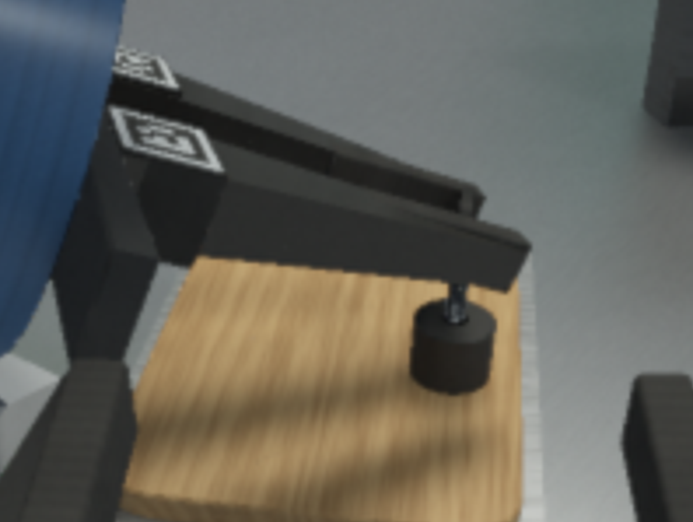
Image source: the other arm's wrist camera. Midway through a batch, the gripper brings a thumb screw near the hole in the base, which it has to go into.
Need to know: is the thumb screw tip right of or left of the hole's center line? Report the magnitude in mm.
left, 0.1 mm
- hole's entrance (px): (455, 318)
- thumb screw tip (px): (454, 317)
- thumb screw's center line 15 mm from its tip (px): (462, 248)
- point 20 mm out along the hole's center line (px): (465, 227)
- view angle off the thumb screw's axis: 58.4 deg

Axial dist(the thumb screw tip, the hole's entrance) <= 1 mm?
yes
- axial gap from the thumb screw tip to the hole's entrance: 0.4 mm
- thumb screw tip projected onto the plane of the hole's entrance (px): (454, 318)
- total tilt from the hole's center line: 0.2 deg
